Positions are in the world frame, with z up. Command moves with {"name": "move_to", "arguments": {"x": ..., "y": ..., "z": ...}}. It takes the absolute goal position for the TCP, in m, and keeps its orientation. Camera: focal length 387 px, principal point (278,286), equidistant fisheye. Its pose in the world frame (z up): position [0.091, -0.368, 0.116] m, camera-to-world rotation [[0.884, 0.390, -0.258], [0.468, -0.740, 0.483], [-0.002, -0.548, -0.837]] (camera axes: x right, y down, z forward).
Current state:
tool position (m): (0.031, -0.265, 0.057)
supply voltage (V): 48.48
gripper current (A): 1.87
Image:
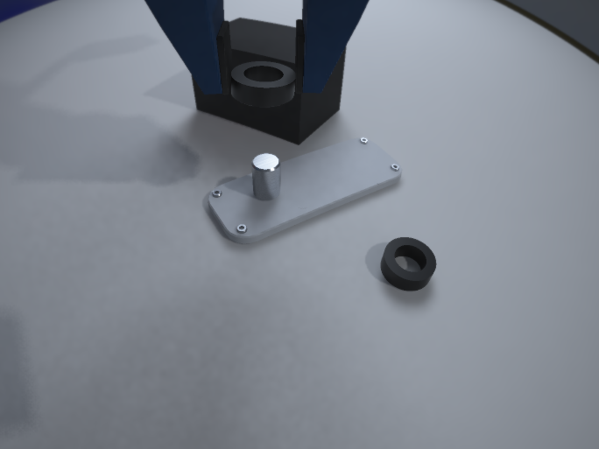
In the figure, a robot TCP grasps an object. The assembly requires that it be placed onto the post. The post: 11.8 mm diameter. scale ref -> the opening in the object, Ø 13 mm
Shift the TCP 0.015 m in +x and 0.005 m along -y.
{"name": "move_to", "arguments": {"x": 0.046, "y": -0.270, "z": 0.057}}
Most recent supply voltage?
48.48 V
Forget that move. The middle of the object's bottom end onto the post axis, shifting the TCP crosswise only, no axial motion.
{"name": "move_to", "arguments": {"x": 0.028, "y": -0.260, "z": 0.057}}
